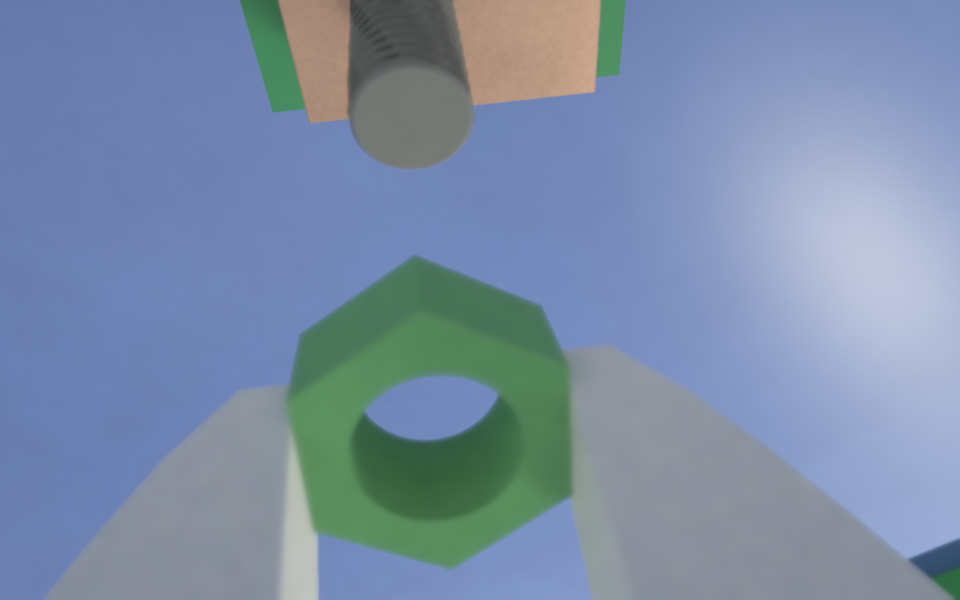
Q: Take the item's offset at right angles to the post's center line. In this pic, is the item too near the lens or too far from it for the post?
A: Too far
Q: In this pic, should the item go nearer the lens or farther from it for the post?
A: Nearer
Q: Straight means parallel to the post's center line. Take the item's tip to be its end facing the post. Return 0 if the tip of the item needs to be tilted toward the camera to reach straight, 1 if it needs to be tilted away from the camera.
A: 0
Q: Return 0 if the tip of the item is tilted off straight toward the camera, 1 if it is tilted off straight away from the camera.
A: 1
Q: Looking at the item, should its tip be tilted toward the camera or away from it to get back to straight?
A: toward
